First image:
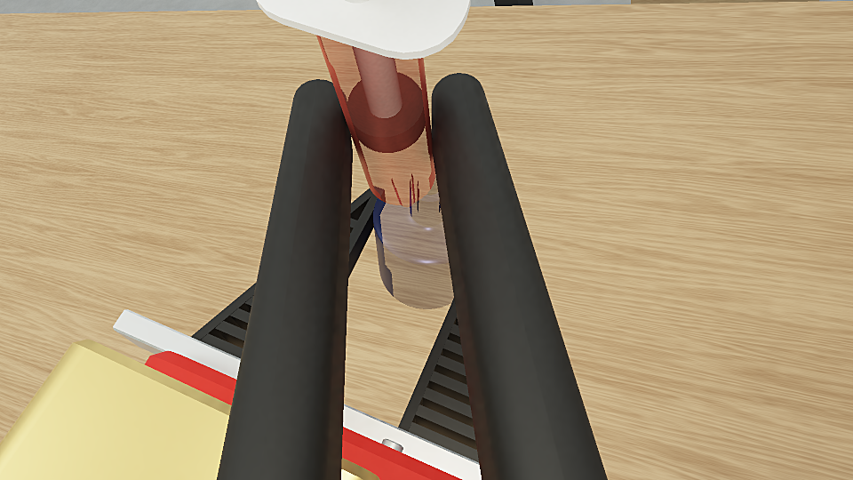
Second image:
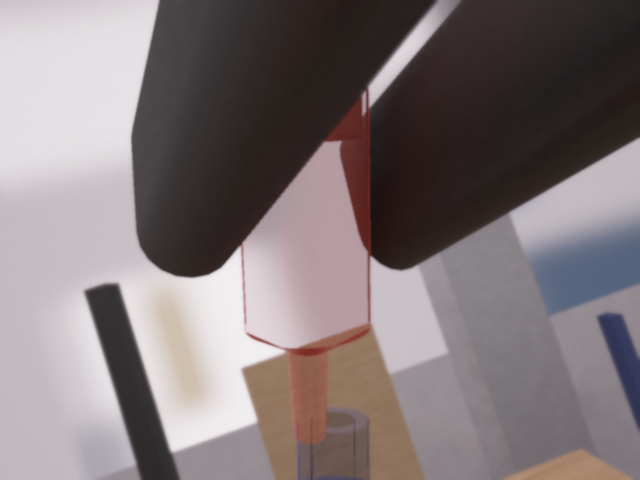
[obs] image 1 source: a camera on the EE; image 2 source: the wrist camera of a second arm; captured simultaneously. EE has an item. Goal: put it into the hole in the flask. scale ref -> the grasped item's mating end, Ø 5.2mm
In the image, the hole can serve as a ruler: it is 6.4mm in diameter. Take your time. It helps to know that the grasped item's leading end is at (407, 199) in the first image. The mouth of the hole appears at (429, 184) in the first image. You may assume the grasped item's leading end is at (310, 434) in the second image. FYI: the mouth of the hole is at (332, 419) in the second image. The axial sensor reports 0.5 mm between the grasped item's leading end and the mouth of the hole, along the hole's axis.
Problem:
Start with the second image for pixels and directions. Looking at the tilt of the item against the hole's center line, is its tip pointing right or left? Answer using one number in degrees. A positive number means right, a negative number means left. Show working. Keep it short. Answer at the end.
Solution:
Tip at (310, 434)
30 mm back along its center line: (304, 206)
If it were straight, that would be at (309, 206)
The difference has a component of 3.6 px left
At about 7.85 px/mm, that's 3.6 / 7.85 = 0.5 mm
Its rear end leans asin(0.5 / 30) = 1° that way, so its tip points right
Answer: 1
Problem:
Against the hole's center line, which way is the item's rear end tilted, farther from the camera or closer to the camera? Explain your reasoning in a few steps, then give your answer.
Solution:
If it were straight, the item would be seen about 68° from end-on
It's seen about 60° from end-on
Its rear end leans 68 - 60 = 8° closer to the camera, so its tip points farther from the camera
Answer: Closer
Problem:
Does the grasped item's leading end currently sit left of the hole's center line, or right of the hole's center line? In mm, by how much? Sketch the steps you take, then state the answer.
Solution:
Tip at (310, 434), hole at (332, 419)
Gap along the axis ≈ 0.5 mm
Pushed straight in, it lands at (310, 438)
Its miss has a component of 22.5 px left
Scale that way ≈ 7.23 px/mm
Offset = 22.5 / 7.23 = 3.1 mm
Answer: Left, 3.1 mm
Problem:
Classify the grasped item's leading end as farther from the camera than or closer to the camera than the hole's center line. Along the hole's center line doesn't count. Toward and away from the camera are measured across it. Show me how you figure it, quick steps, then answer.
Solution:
The second image: tip at (310, 434), hole at (332, 419)
The first image: tip at (407, 199), hole at (429, 184)
Let g be the gap along the axis, d the offset away from the second image's camera, and s the offset to the right in the second image
s ≈ -3.1 mm
In the second image it looks -2.0 mm out along the axis: 0.94 g + 0.34 d + 0.01 s = -2.0
In the first image it looks -4.1 mm out along the axis: 0.54 g + 0.77 d - 0.33 s = -4.1
Solving: g = 0.4 mm, d = -6.9 mm
Answer: Closer
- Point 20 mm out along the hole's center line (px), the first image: (431, 136)
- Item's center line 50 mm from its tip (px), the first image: (381, 84)
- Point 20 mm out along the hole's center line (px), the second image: (331, 281)
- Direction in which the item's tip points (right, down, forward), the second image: [0.03, 0.99, 0.13]
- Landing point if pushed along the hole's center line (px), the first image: (407, 200)
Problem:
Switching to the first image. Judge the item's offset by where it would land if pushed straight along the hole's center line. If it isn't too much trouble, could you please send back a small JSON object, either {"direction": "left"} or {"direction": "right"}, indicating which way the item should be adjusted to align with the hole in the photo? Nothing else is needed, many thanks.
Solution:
{"direction": "right"}
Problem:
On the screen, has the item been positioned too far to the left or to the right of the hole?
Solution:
It has been positioned too far to the left.
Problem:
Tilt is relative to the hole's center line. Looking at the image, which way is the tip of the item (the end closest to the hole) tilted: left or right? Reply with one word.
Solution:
right
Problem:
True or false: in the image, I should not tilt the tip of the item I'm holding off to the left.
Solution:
False
